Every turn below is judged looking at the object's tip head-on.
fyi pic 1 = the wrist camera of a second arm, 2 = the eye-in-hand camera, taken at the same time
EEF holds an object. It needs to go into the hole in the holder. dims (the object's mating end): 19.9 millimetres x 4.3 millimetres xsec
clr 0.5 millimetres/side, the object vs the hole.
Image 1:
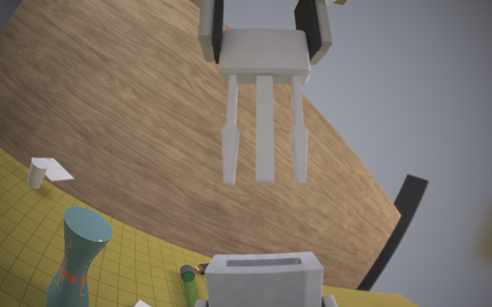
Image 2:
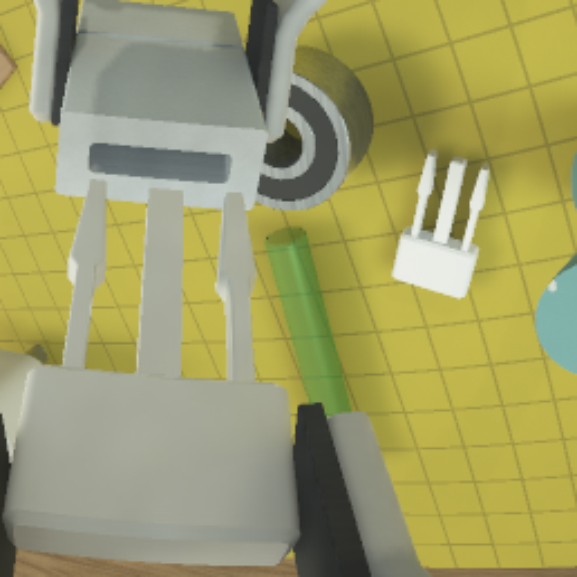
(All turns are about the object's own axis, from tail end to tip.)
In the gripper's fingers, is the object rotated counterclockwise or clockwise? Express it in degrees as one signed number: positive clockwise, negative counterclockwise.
-6

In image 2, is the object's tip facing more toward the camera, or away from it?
away
